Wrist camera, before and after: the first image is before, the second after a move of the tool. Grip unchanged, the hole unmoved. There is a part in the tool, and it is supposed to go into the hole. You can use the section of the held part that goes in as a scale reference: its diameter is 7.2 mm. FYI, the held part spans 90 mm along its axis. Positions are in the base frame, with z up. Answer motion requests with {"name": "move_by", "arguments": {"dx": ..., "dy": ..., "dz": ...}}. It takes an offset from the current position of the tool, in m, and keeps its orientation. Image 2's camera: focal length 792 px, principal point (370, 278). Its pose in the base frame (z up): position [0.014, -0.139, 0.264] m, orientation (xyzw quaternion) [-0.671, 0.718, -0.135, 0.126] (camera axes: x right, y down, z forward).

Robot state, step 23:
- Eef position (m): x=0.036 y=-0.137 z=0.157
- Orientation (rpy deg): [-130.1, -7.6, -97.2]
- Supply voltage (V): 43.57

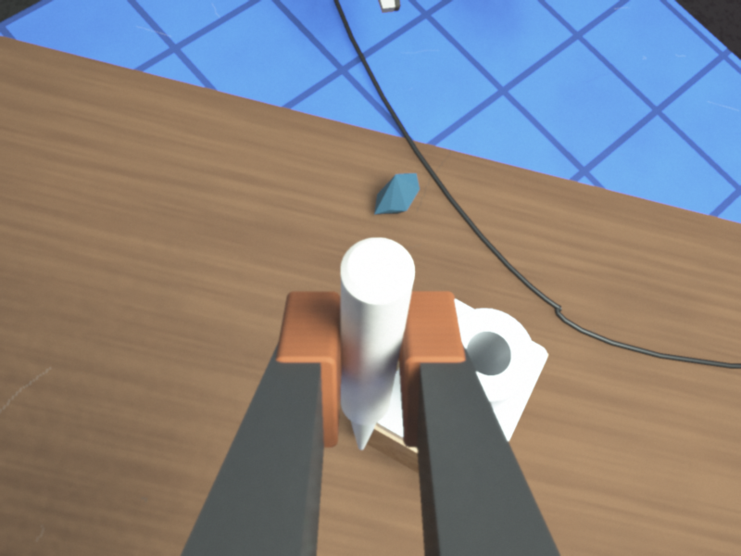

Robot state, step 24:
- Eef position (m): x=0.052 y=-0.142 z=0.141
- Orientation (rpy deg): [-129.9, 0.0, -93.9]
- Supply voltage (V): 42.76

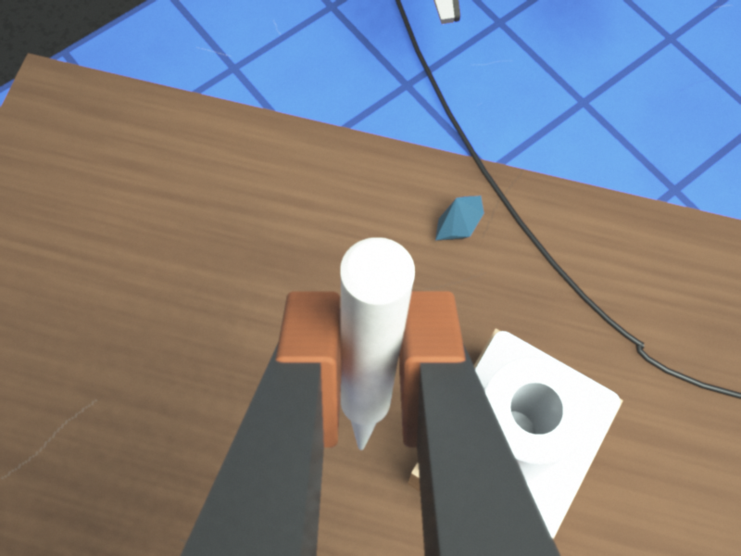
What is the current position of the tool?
x=0.052 y=-0.142 z=0.141

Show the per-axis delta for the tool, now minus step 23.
x=0.016 y=-0.005 z=-0.016

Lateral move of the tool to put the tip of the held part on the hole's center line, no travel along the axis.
{"name": "move_by", "arguments": {"dx": 0.006, "dy": -0.042, "dz": 0.000}}
